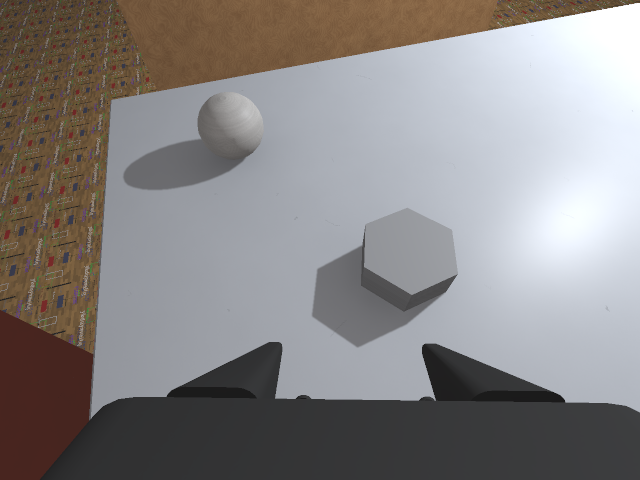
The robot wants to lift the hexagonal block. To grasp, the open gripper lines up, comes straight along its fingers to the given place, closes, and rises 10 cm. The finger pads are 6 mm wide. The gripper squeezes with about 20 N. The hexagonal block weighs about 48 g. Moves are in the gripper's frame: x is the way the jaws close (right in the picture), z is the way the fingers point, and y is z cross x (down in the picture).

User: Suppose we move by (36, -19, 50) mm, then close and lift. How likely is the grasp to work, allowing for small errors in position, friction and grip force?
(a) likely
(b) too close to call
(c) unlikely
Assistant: b

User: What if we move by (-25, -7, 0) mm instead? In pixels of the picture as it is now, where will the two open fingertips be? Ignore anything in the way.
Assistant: (224, 332) and (364, 333)
